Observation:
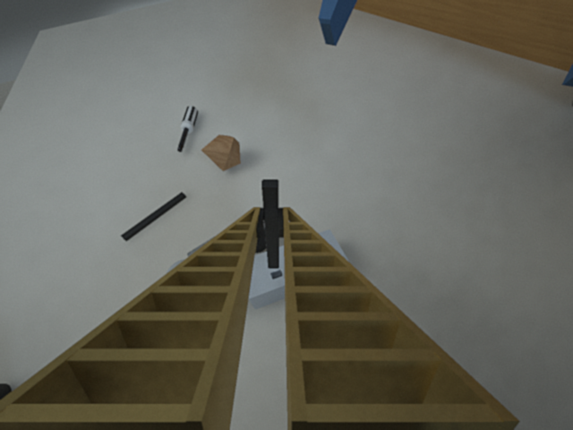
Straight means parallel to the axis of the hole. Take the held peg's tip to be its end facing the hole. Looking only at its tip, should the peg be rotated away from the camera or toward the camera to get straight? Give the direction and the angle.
Away from the camera, 2°
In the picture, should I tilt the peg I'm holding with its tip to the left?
No
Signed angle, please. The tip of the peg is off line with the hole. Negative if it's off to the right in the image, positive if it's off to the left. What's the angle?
6°
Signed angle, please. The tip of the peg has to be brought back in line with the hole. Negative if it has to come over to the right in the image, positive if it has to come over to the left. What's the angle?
-6°
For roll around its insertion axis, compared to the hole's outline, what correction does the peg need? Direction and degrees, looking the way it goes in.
Counterclockwise 19°
